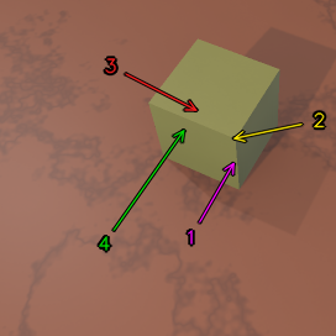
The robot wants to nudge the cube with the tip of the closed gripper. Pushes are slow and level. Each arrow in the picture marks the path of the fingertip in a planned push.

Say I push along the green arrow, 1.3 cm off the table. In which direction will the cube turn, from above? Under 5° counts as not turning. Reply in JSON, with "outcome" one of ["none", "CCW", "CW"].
{"outcome": "CW"}
